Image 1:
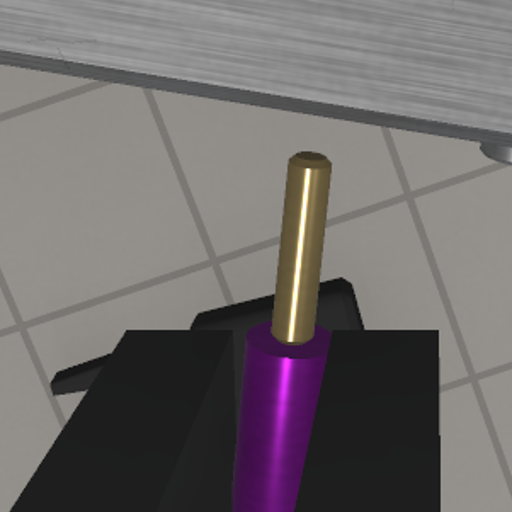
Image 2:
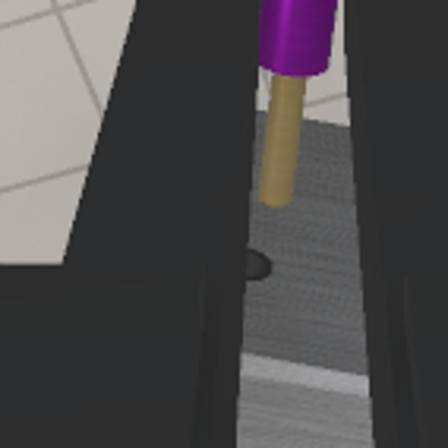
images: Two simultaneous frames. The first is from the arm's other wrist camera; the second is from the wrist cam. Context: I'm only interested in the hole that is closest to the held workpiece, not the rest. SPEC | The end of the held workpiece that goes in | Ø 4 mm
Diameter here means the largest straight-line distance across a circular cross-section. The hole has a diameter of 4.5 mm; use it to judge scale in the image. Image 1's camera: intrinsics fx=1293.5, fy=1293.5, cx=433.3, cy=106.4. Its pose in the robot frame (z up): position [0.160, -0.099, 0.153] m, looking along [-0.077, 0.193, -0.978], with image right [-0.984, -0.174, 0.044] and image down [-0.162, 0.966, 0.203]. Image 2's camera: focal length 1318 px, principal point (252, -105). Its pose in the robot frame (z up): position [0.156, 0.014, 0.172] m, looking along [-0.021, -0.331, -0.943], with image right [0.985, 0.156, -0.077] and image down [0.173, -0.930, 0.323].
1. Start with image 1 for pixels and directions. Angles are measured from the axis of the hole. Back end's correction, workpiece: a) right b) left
b
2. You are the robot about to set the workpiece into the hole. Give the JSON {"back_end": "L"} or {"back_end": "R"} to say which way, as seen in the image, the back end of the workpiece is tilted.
{"back_end": "R"}
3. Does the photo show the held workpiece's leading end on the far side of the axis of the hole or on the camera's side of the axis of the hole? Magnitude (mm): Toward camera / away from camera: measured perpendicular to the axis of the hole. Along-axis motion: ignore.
far side, 1.9 mm
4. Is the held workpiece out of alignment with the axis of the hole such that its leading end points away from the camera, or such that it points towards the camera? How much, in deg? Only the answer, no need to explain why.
towards, 2°
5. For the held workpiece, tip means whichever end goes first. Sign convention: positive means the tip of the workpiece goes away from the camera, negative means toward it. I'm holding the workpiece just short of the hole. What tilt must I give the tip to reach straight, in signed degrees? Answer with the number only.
2
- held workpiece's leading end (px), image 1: (310, 156)
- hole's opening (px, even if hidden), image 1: (344, 81)
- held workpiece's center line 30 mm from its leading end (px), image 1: (279, 453)
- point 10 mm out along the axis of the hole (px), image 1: (326, 189)
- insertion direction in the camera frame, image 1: [0.17, -0.97, -0.19]
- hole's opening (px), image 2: (246, 264)
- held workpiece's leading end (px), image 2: (274, 202)
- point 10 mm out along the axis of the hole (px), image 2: (259, 191)
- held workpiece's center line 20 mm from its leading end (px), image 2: (293, 44)
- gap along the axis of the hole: 7.7 mm
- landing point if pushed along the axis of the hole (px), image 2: (263, 257)
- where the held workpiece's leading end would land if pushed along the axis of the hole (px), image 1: (324, 73)
